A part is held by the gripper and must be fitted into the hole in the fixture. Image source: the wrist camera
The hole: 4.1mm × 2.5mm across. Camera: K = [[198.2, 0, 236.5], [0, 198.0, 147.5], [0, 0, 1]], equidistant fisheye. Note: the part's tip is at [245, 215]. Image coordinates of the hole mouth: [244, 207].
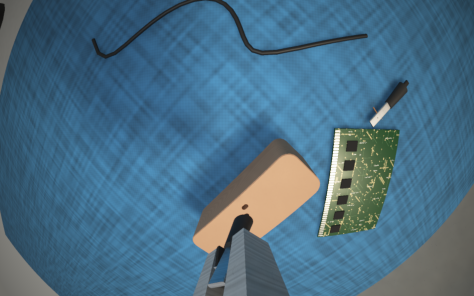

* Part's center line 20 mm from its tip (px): [236, 237]
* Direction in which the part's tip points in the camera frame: [0.21, -0.13, 0.97]
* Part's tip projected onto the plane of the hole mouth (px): [246, 204]
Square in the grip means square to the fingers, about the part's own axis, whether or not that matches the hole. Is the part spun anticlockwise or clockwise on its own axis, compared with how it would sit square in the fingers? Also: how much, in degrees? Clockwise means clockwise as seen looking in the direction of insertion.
Can't tell exactly from this view: probably between 35 degrees clockwise and 4 degrees anticlockwise. I'd look again from closer, or from another side.
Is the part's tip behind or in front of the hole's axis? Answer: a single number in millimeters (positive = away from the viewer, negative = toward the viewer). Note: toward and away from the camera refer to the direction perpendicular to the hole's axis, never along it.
-1.8
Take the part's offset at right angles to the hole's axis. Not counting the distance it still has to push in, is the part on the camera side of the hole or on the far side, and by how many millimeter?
On the camera side, 1.8 mm.
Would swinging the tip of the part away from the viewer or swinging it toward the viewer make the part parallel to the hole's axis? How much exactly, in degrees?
Toward, 9 degrees
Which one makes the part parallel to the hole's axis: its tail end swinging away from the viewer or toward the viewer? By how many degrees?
Away, 9 degrees
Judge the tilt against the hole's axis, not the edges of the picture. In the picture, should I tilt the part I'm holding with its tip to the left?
Yes
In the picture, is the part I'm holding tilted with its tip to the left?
No
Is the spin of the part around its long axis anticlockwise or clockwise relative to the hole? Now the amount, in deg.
Can't tell exactly from this view: probably between 27 degrees clockwise and 13 degrees anticlockwise. I'd look again from closer, or from another side.
